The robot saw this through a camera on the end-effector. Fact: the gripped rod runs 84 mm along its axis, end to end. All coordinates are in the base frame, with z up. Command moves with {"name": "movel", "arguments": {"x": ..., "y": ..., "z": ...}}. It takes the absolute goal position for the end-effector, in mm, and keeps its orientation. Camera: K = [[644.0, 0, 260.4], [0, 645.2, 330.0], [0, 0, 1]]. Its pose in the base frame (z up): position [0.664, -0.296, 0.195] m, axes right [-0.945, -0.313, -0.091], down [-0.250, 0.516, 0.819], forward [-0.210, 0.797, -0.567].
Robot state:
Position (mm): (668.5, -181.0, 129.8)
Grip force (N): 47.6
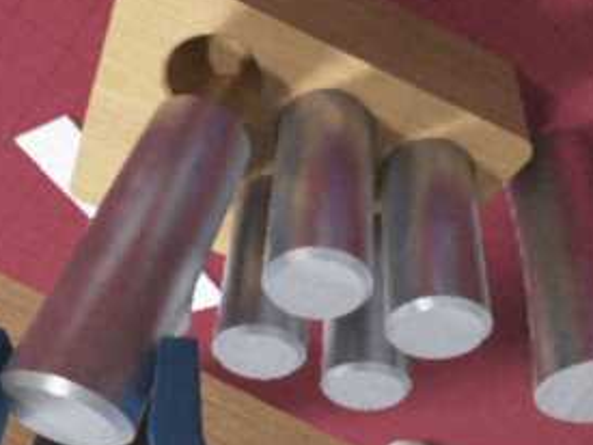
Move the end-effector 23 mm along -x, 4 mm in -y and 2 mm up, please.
{"name": "movel", "arguments": {"x": 645.5, "y": -185.0, "z": 131.8}}

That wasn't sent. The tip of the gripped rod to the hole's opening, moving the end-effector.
{"name": "movel", "arguments": {"x": 668.5, "y": -181.0, "z": 106.9}}

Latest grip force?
47.6 N
